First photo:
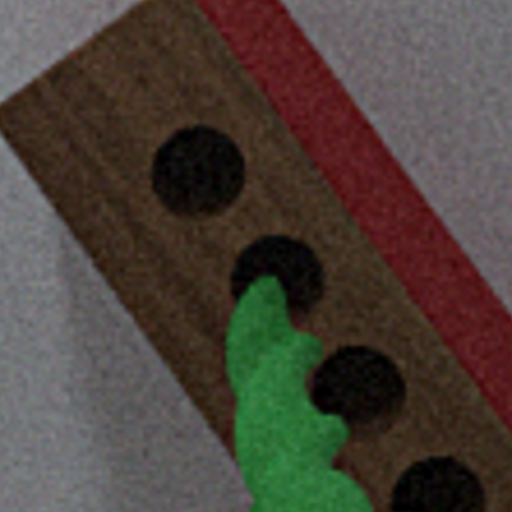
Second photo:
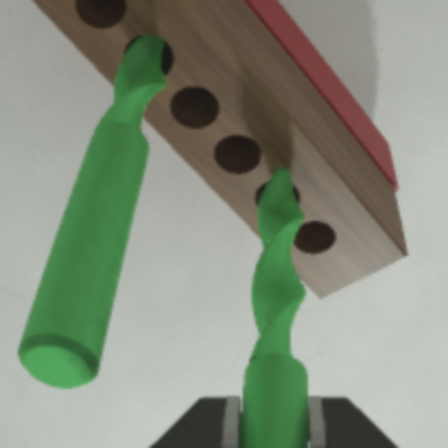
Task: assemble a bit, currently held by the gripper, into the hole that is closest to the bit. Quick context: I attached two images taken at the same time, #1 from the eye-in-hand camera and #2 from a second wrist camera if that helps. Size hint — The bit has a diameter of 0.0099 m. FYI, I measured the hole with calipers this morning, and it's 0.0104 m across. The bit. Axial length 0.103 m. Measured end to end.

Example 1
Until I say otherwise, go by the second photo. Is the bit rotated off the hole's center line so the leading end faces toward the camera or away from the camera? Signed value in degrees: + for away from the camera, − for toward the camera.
6.3

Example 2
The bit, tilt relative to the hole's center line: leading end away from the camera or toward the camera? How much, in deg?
6.3° away

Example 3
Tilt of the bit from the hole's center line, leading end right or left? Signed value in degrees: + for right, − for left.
1.3

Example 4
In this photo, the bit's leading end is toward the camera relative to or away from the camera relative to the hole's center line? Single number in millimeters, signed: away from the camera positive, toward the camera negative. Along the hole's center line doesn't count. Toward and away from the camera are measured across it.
-3.9

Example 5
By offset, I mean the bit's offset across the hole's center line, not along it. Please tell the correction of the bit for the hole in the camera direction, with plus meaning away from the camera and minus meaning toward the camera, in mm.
+3.9 mm
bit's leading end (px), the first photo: [268, 320]
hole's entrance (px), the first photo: [277, 283]
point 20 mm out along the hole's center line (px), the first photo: [285, 312]
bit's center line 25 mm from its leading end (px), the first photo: [282, 393]
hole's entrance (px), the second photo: [277, 198]
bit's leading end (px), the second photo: [282, 186]
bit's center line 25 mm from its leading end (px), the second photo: [280, 252]
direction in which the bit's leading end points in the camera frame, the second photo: [0.03, -0.50, 0.87]
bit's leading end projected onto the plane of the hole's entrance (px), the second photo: [282, 184]
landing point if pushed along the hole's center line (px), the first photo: [267, 319]

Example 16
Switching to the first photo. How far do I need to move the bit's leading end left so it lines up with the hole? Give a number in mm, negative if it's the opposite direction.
-1.1

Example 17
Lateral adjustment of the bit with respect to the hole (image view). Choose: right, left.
Right

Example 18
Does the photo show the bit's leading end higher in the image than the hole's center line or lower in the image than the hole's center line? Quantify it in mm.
3.9 mm lower
